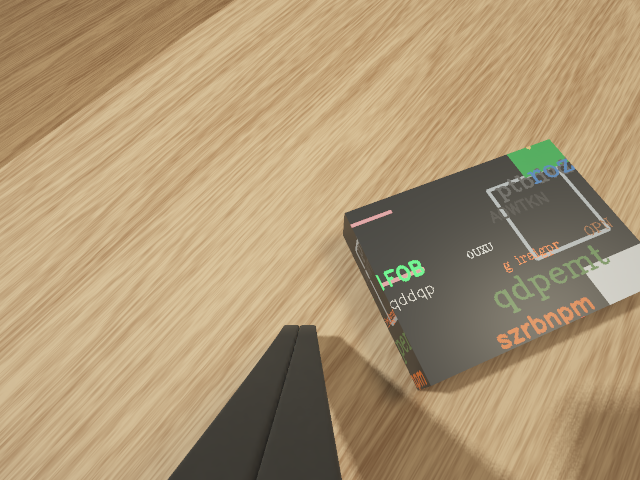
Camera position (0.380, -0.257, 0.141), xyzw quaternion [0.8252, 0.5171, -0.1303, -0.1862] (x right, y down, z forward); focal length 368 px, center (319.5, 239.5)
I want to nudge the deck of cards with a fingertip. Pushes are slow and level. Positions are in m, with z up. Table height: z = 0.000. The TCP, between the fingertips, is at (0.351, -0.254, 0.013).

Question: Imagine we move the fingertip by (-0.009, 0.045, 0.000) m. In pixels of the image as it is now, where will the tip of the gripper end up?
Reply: (399, 259)

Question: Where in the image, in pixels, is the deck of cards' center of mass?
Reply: (489, 253)

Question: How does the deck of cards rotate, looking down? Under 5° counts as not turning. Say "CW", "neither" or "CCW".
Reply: CW

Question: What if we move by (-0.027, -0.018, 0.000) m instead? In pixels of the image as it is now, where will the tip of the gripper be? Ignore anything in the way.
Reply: (224, 288)
